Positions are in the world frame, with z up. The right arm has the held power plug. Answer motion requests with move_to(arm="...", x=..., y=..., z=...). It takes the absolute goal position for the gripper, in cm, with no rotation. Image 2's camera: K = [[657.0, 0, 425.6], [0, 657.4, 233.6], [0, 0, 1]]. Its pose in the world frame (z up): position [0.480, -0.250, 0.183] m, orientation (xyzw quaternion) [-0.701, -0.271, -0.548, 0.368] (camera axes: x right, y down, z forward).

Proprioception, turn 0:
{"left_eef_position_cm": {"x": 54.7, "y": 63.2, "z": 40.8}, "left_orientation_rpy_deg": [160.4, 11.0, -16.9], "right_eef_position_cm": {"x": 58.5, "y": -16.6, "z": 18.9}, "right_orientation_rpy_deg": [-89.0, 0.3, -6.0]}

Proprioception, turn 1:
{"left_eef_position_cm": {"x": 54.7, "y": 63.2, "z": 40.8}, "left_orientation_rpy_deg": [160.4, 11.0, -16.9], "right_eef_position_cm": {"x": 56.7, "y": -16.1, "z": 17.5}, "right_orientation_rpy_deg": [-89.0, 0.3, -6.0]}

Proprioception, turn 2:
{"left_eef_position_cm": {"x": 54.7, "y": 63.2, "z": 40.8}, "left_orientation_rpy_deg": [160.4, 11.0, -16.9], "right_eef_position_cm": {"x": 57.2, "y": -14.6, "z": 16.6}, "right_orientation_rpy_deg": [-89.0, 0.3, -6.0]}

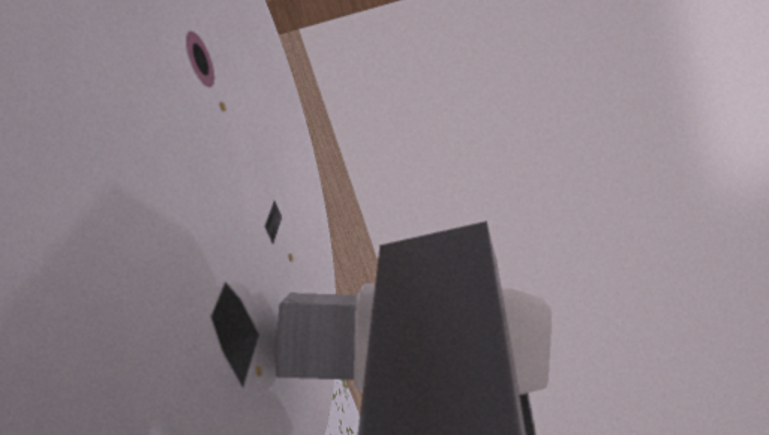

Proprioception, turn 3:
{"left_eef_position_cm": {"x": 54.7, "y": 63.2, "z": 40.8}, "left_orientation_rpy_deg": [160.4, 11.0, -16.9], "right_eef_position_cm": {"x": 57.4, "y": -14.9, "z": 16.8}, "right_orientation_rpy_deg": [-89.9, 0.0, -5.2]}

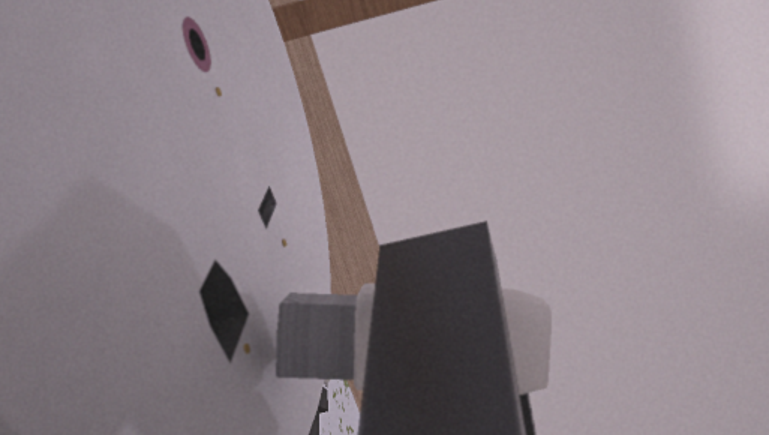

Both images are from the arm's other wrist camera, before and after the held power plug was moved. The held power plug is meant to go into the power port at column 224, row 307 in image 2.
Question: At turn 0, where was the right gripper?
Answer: {"x": 58.5, "y": -16.6, "z": 18.9}
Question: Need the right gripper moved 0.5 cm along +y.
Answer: move_to(arm="right", x=57.4, y=-14.4, z=16.8)
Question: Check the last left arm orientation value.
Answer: [160.4, 11.0, -16.9]
